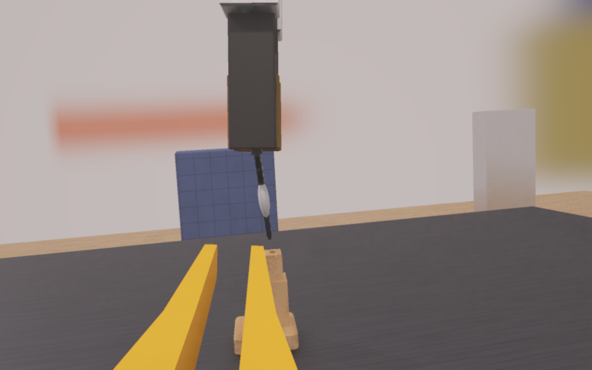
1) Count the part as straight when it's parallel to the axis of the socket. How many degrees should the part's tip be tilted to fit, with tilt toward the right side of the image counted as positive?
-5°
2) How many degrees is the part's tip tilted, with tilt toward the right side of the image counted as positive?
5°
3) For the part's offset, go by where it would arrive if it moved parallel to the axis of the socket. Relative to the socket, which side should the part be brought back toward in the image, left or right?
Right
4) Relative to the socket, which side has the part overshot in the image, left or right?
Left
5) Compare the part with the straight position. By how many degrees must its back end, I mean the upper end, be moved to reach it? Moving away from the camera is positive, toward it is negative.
+8°
